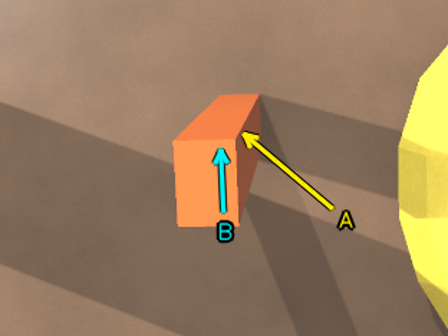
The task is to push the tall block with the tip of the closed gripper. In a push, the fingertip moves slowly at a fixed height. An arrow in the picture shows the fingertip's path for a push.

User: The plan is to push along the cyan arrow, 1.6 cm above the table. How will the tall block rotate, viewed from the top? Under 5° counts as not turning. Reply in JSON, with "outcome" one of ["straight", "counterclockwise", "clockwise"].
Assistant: {"outcome": "clockwise"}
